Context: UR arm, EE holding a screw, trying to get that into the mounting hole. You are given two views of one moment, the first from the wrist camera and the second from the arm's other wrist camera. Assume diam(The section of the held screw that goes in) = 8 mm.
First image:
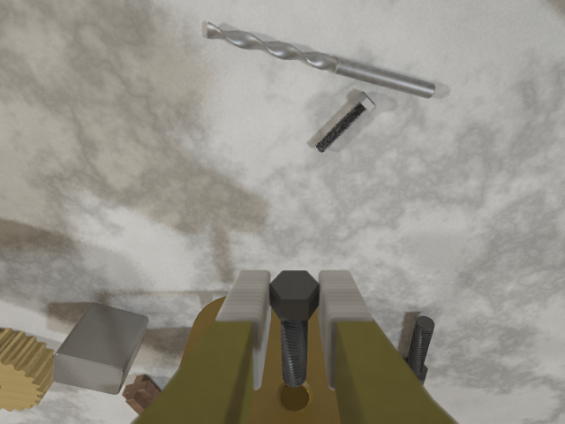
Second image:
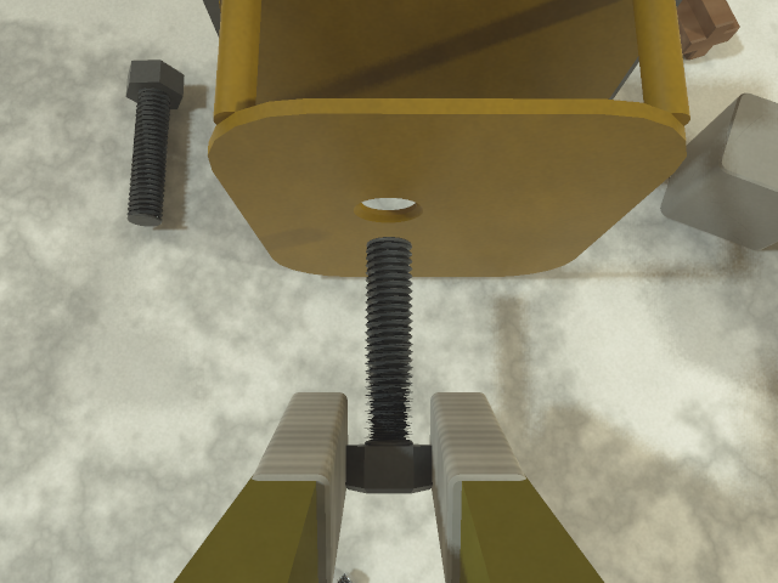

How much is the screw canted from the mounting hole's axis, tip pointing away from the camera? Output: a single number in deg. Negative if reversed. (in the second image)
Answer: 0

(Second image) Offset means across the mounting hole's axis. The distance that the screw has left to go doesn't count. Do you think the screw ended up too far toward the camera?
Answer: No
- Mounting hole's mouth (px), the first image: (294,394)
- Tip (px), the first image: (294,376)
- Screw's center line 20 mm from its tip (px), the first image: (294,334)
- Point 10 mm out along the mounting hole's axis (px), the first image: (294,375)
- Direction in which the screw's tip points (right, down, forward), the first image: [0.00, 0.86, 0.51]
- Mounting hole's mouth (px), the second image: (388,211)
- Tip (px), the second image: (389,243)
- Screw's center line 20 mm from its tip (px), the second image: (389,361)
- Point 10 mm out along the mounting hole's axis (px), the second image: (388,269)
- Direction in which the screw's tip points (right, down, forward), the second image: [0.00, -0.97, 0.22]
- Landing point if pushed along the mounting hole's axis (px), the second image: (389,217)
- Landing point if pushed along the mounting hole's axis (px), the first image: (294,384)

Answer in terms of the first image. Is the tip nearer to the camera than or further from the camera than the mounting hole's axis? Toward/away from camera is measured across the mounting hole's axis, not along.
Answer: Further

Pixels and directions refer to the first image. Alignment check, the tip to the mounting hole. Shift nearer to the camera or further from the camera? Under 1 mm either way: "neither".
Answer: Nearer
